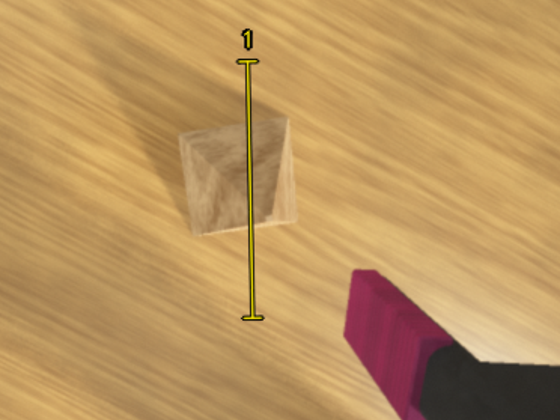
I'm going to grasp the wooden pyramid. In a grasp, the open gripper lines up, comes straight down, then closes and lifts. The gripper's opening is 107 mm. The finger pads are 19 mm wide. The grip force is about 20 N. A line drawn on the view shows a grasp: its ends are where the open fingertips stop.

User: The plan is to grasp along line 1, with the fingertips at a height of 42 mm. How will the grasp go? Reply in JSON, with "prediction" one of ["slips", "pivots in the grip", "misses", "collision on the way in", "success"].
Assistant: {"prediction": "success"}
